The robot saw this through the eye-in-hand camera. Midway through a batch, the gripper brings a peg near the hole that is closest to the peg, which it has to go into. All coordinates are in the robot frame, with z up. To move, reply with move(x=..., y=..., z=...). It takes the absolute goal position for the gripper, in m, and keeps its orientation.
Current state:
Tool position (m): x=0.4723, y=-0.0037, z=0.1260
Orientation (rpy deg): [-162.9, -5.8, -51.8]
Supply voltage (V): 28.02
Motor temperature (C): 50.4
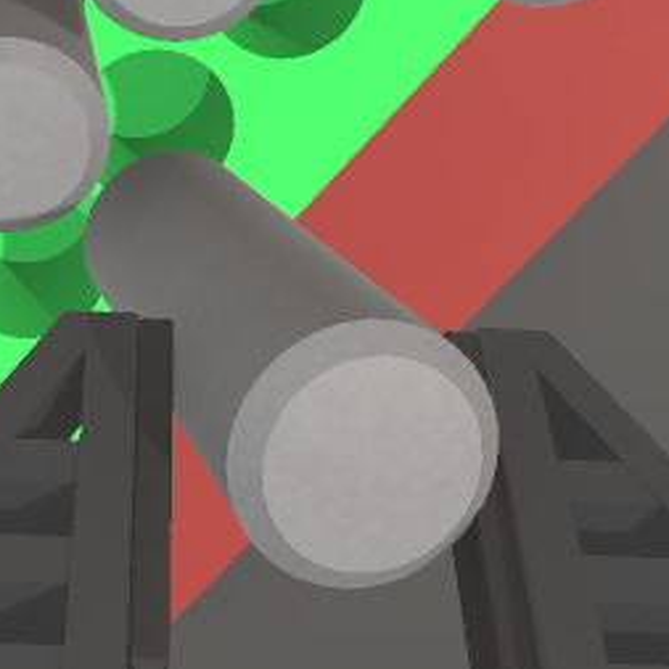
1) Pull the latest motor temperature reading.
50.4 C

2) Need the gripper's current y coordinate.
-0.0037 m
